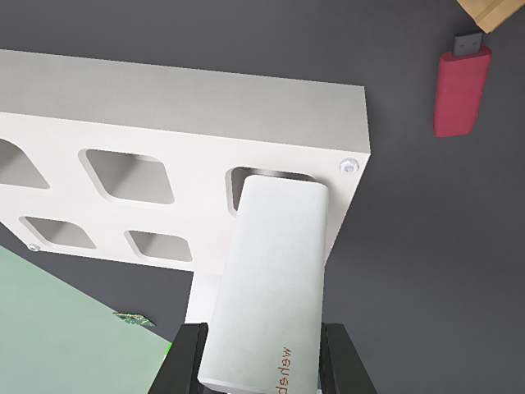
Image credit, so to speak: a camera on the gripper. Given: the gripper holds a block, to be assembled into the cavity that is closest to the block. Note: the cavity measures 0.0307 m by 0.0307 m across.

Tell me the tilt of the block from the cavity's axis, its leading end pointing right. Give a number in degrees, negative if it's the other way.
1.6
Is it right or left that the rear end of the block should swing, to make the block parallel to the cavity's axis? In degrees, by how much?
right, 1.6 degrees
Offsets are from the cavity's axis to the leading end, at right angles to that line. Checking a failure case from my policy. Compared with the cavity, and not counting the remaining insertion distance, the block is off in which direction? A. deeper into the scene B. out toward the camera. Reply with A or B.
B
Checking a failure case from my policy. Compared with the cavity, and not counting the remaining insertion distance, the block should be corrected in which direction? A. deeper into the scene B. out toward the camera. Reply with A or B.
A
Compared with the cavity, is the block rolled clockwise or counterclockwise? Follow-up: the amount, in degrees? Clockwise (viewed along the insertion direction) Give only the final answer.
counterclockwise, 1.3 degrees
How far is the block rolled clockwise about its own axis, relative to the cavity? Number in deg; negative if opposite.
-1.3
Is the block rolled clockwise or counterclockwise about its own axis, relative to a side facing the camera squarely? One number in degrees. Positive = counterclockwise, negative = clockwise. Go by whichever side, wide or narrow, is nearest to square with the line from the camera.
1.4
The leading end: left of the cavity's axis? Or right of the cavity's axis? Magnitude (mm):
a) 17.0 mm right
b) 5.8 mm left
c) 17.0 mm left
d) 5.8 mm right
d
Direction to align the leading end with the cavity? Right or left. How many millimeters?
left, 5.8 mm
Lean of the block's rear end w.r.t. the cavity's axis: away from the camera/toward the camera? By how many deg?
away, 3.3 degrees
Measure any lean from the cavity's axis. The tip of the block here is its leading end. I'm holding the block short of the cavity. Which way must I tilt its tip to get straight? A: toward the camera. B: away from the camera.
B
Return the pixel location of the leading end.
(285, 201)
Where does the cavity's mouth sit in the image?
(269, 199)
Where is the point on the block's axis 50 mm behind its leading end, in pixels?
(264, 342)
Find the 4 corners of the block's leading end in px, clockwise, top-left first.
(247, 173), (328, 184), (317, 224), (249, 215)
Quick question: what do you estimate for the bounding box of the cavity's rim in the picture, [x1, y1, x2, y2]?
[229, 168, 315, 225]
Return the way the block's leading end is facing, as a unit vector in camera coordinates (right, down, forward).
[0.16, -0.82, 0.56]
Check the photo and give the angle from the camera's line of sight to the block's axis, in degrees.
56.3 degrees
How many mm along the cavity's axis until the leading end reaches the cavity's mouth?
3.1 mm
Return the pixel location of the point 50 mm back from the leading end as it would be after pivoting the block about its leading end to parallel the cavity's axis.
(269, 341)
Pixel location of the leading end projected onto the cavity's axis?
(268, 206)
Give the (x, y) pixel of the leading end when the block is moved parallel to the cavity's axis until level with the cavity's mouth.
(285, 194)
